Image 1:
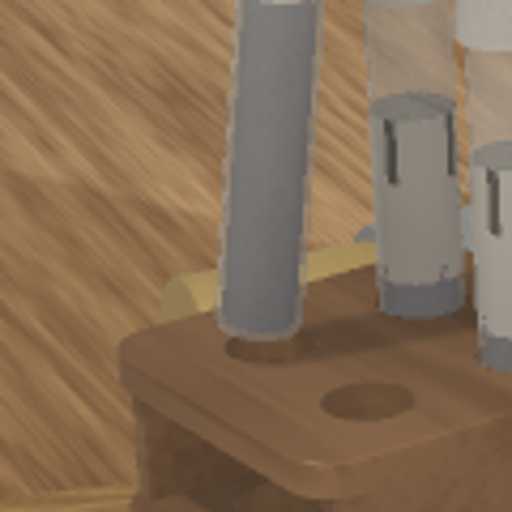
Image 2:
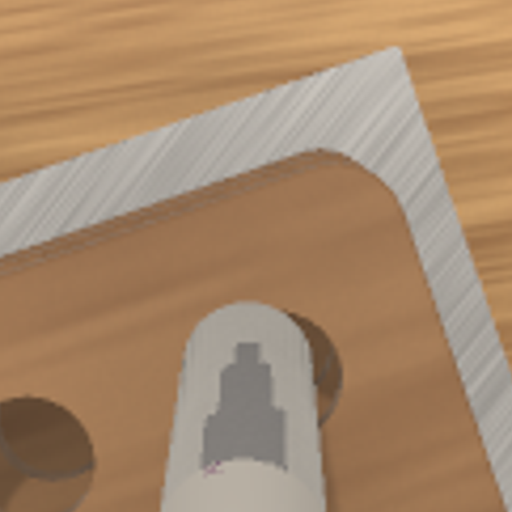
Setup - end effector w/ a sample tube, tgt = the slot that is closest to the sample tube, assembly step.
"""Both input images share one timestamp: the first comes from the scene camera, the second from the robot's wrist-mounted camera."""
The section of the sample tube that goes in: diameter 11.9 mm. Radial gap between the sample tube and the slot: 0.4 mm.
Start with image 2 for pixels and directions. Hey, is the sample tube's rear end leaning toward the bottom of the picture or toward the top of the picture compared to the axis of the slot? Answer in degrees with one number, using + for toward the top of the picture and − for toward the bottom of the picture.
-7.4

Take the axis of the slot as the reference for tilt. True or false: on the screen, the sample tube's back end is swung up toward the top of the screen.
False

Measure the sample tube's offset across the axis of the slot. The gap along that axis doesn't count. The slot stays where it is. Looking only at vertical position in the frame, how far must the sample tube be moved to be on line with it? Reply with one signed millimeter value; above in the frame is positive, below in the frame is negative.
-2 mm
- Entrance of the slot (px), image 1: (270, 345)
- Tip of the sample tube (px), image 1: (257, 326)
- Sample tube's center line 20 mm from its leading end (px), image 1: (267, 187)
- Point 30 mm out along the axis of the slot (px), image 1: (256, 138)
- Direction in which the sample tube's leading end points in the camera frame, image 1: [-0.06, 0.93, 0.35]
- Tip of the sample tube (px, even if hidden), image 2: (247, 362)
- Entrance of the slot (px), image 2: (275, 378)
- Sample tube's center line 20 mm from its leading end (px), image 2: (245, 425)
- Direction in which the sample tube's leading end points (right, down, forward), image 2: [0.01, -0.18, 0.98]
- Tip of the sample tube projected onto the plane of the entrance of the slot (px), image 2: (247, 356)
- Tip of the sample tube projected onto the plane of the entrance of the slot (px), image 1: (259, 354)
